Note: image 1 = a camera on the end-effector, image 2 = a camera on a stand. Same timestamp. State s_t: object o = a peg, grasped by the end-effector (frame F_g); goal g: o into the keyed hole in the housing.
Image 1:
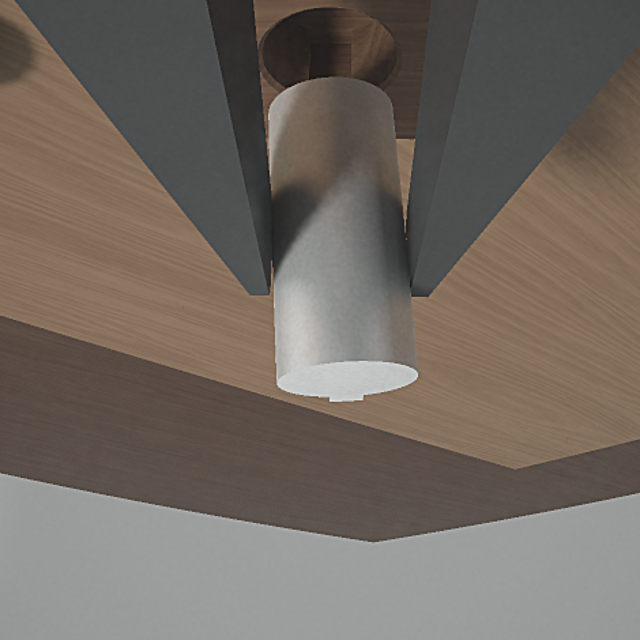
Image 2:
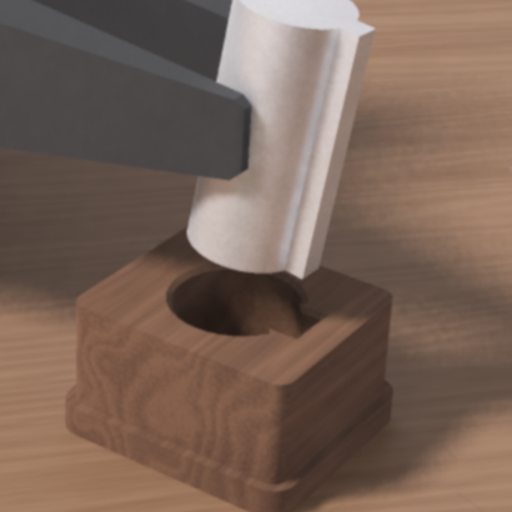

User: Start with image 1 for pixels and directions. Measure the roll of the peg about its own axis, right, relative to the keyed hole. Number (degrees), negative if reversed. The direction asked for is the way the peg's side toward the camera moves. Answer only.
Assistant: 0
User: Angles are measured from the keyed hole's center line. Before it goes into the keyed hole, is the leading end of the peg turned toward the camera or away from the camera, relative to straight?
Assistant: toward
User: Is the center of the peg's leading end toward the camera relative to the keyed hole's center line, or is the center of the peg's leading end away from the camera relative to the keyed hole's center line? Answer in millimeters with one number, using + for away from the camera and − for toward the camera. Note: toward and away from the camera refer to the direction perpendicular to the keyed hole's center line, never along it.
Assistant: +1.0
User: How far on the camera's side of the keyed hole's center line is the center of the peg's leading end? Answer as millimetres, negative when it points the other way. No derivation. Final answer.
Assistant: -1.0
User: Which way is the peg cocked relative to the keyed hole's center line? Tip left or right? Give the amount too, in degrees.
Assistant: left, 4°
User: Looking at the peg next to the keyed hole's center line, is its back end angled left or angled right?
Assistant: right
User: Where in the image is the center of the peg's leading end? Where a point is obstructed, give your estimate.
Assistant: [330, 113]
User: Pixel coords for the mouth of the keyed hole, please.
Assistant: [329, 59]
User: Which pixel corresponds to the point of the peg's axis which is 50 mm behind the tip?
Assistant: [347, 379]
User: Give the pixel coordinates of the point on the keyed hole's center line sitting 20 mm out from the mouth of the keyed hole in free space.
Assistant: [327, 139]
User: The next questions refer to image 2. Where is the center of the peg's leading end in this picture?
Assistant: [245, 241]
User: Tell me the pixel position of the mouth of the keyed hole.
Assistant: [237, 298]
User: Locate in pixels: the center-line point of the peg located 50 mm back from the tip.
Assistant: [297, 3]
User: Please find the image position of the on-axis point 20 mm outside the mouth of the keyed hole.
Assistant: [242, 207]
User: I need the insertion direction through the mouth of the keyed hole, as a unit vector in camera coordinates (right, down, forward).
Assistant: [-0.09, 0.89, 0.46]
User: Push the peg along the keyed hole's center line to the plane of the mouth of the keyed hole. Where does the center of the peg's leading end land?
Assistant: [242, 298]
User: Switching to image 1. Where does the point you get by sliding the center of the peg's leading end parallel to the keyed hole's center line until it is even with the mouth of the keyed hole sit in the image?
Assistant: [331, 63]
